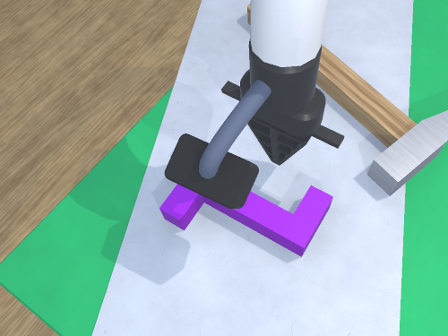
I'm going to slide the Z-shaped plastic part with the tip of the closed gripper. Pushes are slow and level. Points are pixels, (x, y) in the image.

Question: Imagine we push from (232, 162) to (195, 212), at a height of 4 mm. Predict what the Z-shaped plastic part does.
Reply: It slides, and turns counterclockwise by about 30° (seen from above).
